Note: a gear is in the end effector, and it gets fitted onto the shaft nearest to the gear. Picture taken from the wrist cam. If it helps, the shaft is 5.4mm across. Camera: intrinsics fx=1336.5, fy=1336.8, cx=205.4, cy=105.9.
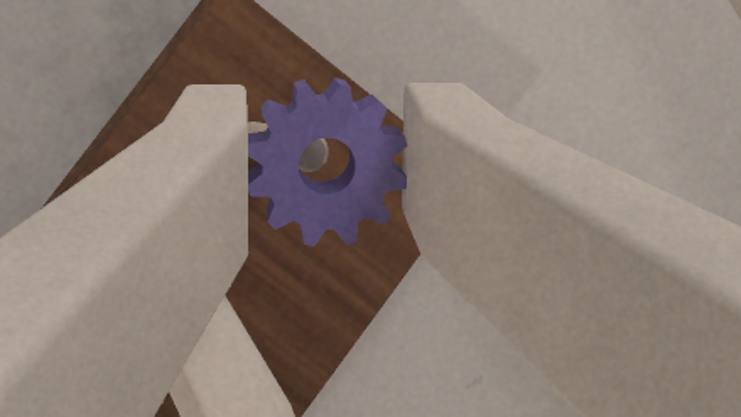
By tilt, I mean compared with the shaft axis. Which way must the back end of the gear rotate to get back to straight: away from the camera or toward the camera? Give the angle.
Away from the camera, 10.0°
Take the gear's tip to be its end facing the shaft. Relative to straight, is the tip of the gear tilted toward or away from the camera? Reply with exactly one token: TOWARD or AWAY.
AWAY
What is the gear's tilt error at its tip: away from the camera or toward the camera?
The tip is off by 10.0° away from the camera.
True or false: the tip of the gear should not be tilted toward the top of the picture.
True
